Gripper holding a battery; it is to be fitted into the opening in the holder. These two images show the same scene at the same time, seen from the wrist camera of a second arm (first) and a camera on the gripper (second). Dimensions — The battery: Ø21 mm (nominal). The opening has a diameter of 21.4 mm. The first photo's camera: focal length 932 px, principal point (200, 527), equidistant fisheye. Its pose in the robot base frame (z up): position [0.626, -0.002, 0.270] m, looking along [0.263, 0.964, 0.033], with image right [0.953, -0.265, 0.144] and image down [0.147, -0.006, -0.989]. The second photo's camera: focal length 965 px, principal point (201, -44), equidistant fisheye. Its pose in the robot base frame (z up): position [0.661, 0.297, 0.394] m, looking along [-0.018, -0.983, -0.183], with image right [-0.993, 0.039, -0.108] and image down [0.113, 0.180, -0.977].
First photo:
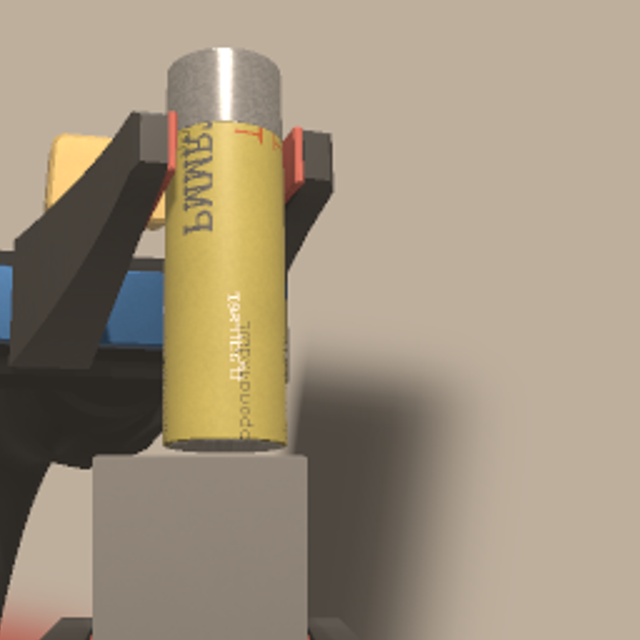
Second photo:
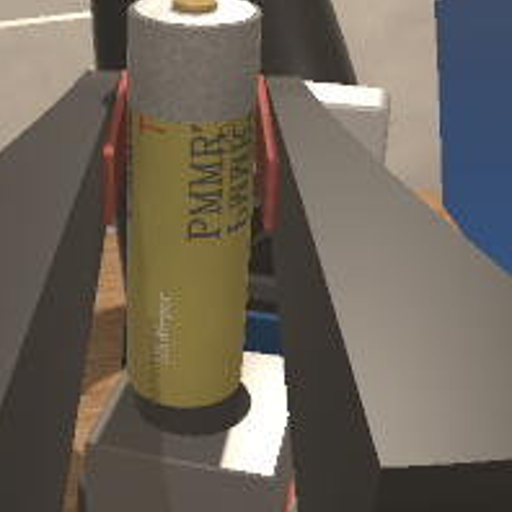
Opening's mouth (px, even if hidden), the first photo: (209, 465)
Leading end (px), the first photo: (224, 447)
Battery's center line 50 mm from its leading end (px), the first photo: (224, 170)
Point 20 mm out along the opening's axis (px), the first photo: (209, 351)
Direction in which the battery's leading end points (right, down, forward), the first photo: [0.00, 1.00, -0.03]
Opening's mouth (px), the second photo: (192, 399)
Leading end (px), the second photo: (184, 374)
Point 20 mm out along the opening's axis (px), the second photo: (195, 309)
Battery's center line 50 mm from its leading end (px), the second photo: (191, 126)
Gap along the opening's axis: 0.27 cm
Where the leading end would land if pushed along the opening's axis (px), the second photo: (183, 385)
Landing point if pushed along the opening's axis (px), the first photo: (224, 463)

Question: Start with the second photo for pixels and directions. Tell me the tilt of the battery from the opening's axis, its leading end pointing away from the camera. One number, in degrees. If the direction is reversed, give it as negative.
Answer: 0

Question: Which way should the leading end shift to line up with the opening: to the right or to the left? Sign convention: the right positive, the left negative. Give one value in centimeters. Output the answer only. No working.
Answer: 0.16

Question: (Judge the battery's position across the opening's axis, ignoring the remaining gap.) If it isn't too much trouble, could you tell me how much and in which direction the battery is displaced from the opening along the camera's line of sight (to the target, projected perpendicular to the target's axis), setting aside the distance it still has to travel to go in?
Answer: 4.1 mm away from the camera
